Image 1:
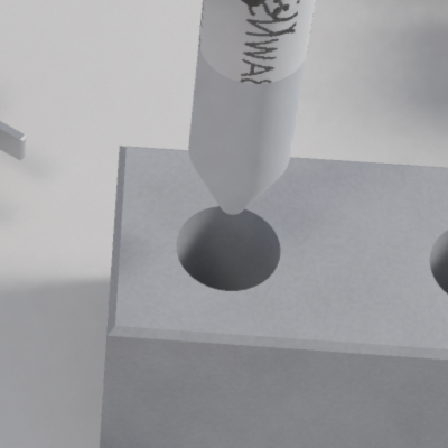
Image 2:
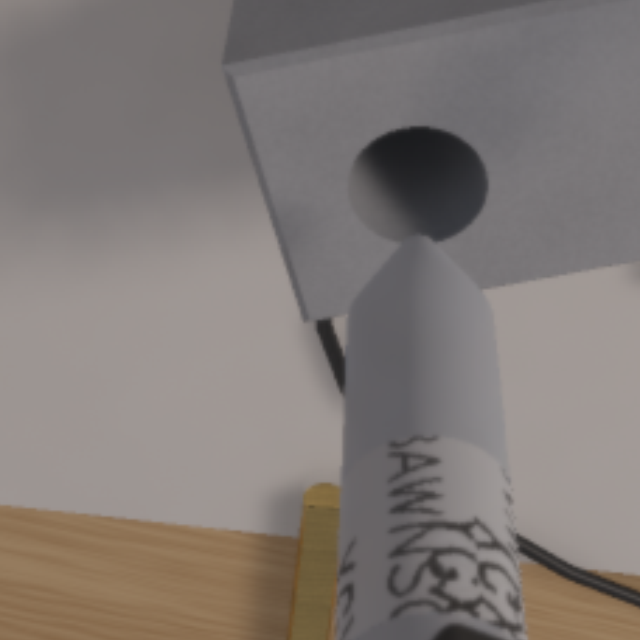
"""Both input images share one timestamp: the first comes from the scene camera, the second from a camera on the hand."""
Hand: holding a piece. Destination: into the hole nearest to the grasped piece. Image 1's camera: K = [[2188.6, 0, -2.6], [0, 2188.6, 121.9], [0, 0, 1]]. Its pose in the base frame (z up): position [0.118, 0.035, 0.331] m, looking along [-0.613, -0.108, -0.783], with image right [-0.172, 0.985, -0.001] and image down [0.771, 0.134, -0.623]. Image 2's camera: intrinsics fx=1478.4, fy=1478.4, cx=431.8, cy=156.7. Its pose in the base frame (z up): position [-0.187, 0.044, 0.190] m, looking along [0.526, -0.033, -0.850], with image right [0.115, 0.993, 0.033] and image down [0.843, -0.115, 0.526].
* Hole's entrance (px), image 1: (228, 247)
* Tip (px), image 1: (232, 204)
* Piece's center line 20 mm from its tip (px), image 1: (242, 125)
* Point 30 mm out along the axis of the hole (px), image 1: (244, 133)
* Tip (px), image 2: (418, 248)
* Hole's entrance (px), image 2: (417, 187)
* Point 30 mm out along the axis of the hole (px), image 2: (425, 345)
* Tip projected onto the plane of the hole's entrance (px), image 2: (415, 189)
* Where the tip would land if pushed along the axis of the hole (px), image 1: (226, 249)
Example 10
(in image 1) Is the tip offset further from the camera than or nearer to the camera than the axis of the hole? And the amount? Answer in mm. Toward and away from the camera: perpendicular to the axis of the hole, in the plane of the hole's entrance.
0 mm
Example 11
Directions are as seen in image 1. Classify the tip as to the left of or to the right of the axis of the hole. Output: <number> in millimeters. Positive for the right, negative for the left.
0
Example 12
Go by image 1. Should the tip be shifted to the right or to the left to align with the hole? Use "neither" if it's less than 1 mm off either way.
neither
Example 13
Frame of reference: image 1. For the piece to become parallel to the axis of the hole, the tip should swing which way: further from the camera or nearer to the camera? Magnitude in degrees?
0°
